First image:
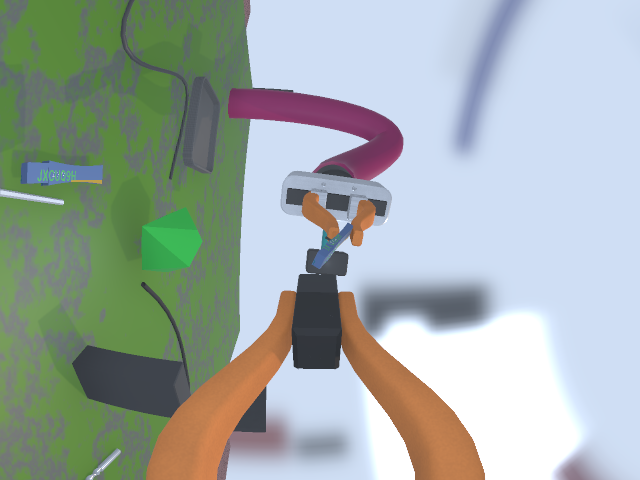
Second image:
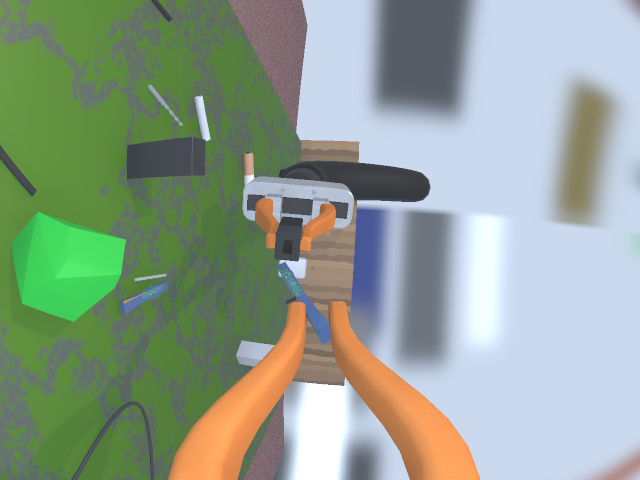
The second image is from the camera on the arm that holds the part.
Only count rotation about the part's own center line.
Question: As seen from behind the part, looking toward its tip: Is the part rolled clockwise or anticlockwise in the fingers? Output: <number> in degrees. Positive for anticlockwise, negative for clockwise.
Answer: +18

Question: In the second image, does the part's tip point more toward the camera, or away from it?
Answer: away

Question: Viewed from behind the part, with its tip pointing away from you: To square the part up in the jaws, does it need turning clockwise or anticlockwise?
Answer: clockwise

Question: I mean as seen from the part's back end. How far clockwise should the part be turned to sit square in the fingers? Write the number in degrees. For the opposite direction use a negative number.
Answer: +18
